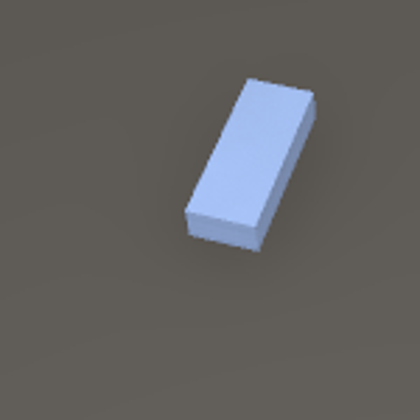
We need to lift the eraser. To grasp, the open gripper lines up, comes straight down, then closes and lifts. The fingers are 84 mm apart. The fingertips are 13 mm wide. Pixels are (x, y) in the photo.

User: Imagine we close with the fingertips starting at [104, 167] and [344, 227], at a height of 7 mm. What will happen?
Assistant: It's held firmly, and lifts cleanly.
